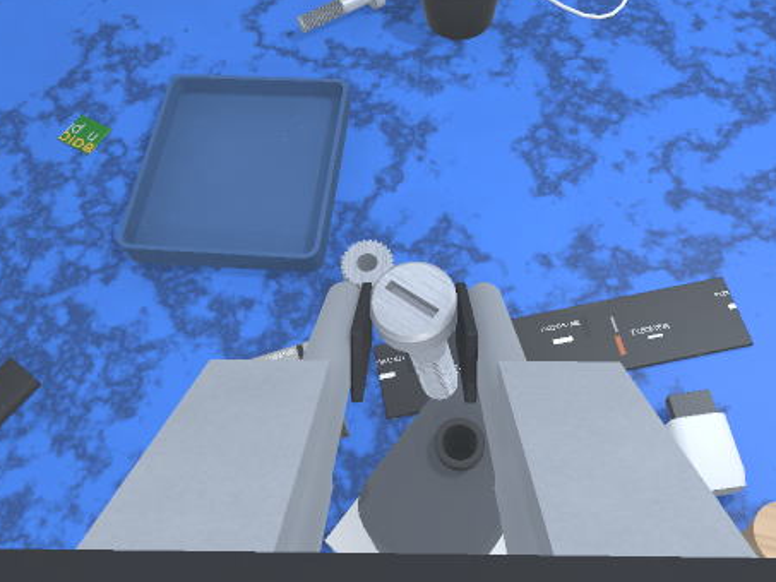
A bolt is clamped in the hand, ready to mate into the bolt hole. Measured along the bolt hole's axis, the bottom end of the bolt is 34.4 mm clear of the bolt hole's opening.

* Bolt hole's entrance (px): x=459, y=442
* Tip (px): x=439, y=382
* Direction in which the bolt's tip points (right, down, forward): [0.16, 0.50, 0.85]
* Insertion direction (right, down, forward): [0.07, 0.51, 0.86]
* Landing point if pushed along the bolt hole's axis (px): x=442, y=421
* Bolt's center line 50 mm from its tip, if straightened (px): x=434, y=300

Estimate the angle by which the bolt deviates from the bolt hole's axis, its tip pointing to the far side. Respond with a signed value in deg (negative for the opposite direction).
0

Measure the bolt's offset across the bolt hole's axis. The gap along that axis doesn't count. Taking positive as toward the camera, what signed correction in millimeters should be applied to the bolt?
+6 mm

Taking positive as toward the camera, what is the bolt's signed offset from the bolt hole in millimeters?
-6 mm

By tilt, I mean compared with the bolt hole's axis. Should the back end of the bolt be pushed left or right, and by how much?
Right, 5°

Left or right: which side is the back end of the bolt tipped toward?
Left

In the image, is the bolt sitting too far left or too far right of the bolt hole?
Left

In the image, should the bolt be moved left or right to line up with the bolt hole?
Right
